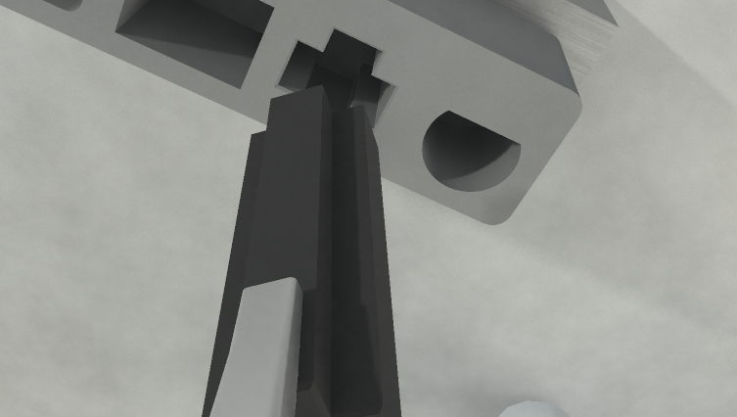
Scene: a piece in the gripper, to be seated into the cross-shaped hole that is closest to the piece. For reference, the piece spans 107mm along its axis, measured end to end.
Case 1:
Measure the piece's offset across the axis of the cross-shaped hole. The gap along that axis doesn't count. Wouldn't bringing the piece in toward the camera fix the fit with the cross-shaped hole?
No
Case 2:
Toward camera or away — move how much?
1.3 mm away from the camera.
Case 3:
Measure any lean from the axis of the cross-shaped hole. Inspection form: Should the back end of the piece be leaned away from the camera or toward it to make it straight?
The back end should be leaned 2° toward the camera.
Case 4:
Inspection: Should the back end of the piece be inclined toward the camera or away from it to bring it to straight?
The back end should be inclined 2° toward the camera.
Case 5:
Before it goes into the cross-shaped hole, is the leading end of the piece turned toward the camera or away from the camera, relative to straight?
toward
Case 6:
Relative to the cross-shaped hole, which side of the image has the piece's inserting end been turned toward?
Left
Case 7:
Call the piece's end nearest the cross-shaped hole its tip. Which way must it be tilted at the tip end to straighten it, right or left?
right
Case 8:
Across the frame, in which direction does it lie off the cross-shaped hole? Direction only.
left
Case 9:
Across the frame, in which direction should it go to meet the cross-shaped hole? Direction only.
right
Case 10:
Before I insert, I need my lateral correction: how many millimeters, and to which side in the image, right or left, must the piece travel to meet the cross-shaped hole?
1.4 mm, right
